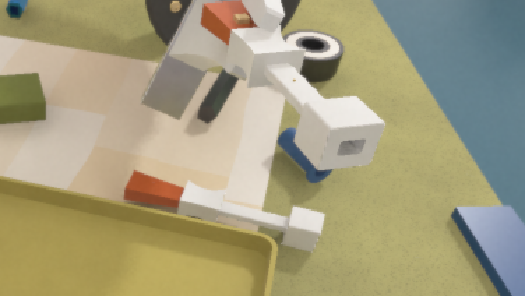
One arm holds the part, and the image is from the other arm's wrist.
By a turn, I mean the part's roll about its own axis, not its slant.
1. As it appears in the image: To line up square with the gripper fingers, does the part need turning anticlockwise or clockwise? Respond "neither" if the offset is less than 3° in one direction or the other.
Clockwise
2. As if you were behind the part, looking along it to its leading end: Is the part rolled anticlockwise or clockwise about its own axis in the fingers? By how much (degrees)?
Clockwise, 23°
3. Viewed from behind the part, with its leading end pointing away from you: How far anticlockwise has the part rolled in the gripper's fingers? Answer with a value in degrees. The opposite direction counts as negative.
-23
